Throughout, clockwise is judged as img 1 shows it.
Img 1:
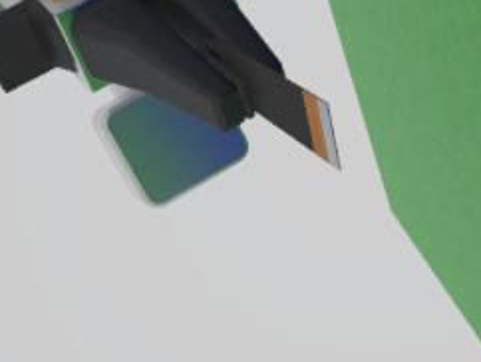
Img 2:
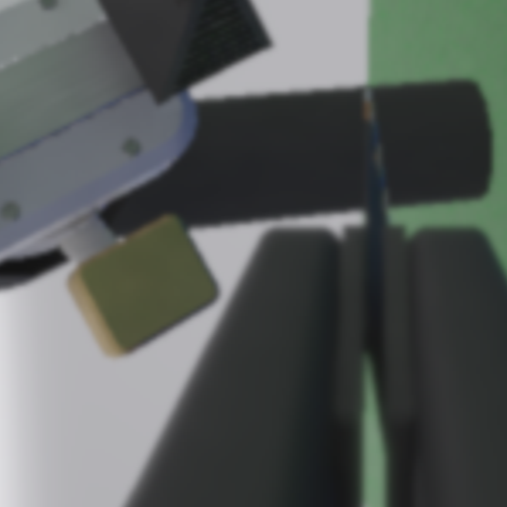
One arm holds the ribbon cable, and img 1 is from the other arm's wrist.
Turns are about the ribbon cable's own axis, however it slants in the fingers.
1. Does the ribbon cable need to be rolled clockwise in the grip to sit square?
No
